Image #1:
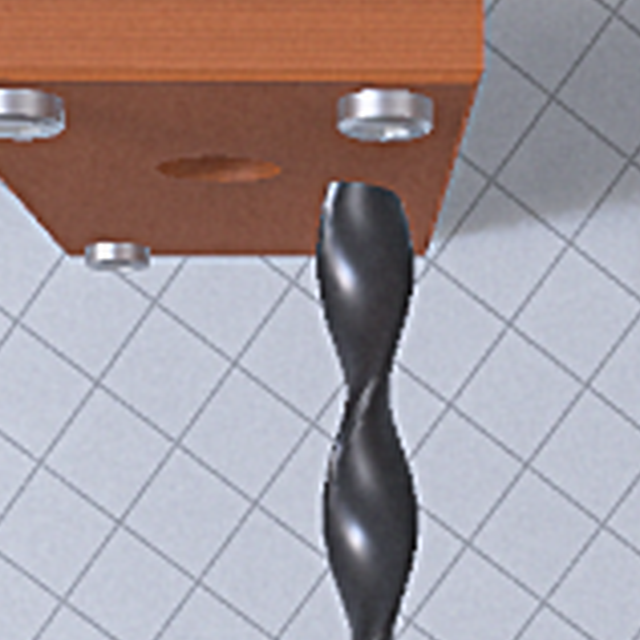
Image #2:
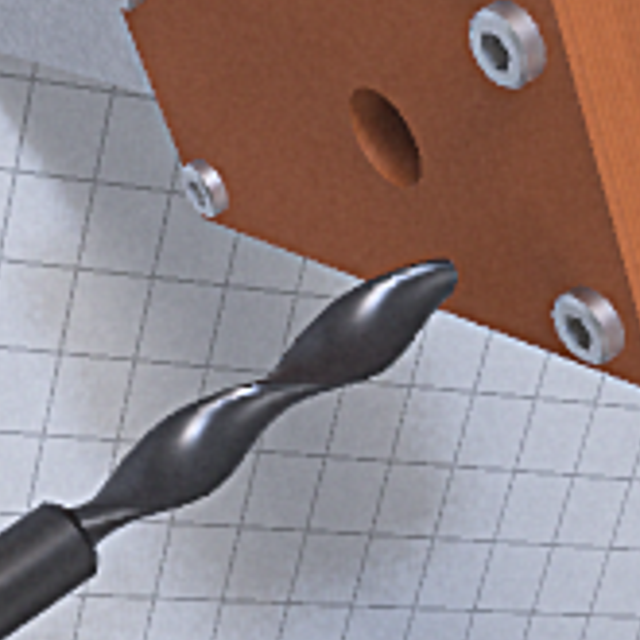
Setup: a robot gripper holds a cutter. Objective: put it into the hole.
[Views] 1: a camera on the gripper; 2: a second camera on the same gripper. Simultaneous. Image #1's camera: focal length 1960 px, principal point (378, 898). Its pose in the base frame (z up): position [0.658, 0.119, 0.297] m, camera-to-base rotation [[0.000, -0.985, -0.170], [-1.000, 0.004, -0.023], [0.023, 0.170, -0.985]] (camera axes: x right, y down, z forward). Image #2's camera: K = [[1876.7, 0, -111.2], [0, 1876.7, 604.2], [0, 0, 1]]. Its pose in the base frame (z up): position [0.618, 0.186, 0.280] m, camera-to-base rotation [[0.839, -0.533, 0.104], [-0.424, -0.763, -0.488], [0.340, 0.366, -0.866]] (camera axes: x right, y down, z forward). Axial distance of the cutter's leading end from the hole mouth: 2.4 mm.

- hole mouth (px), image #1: (218, 169)
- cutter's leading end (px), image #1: (364, 190)
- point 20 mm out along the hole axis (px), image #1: (222, 461)
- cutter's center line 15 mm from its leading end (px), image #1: (368, 417)
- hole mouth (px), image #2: (384, 138)
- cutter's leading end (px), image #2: (439, 280)
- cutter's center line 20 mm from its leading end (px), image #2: (237, 421)
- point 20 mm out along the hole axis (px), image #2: (173, 270)
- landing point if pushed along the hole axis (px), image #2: (464, 264)
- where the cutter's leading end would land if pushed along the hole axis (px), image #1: (364, 153)
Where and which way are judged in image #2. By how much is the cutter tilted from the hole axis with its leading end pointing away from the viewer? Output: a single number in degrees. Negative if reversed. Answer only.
2
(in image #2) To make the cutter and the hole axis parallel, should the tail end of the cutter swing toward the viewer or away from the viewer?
away
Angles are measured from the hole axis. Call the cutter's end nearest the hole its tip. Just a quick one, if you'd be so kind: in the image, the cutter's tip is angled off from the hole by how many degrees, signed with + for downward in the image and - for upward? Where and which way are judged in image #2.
-2°
